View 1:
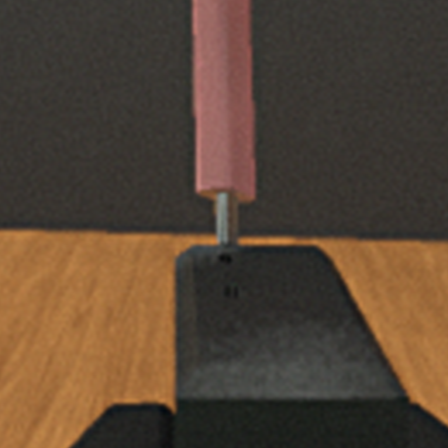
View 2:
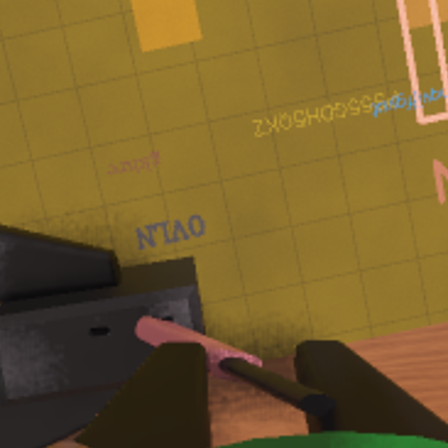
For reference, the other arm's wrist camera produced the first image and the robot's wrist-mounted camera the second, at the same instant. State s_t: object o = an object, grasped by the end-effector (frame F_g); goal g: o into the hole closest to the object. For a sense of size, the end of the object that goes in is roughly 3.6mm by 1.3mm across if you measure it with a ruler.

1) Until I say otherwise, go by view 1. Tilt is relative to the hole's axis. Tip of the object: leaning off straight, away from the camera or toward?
Toward

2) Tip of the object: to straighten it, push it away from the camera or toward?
Away

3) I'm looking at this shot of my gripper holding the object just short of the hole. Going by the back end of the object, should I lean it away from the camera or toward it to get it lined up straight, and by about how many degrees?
Toward the camera, 23°

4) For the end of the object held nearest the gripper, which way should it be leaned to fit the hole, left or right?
right

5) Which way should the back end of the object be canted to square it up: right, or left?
It should be canted right.

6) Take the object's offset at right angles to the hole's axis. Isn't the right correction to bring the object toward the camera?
No

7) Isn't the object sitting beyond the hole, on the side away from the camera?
No
